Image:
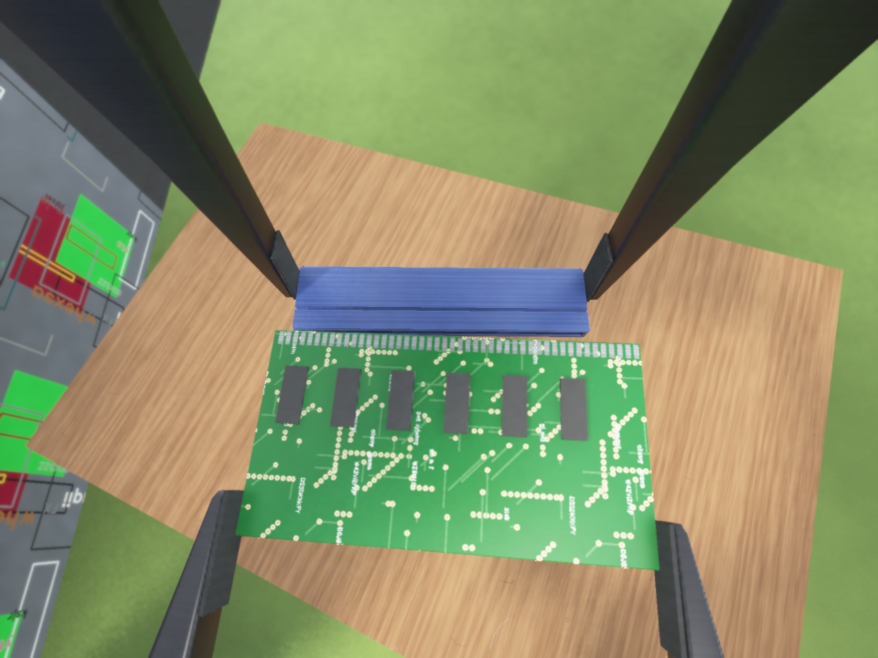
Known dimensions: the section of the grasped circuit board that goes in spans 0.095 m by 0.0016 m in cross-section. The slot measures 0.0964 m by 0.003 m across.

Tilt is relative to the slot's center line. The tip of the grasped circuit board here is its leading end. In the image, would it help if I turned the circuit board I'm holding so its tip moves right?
No

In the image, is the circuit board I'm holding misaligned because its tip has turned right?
Yes

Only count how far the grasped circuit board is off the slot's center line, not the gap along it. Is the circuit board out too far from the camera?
No

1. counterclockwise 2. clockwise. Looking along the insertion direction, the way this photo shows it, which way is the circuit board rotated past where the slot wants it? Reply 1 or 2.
1

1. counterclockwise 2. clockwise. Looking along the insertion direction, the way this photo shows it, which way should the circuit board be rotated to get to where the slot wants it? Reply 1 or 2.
2

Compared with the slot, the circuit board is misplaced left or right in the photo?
Right

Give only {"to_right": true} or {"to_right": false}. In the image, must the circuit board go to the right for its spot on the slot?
{"to_right": false}
